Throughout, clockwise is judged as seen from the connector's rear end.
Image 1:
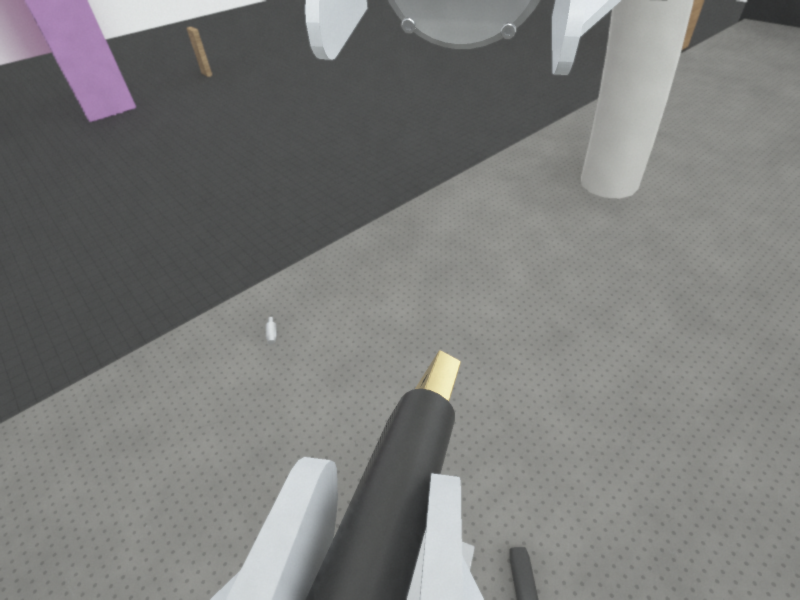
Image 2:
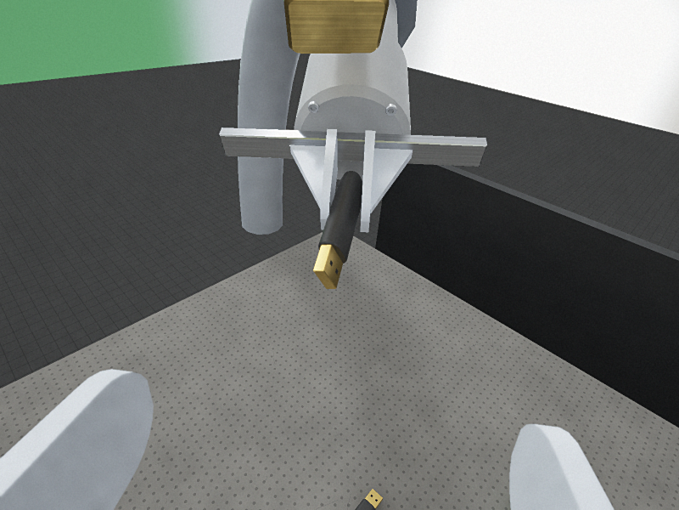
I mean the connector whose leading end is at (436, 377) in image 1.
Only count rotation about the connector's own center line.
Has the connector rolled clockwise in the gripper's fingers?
yes
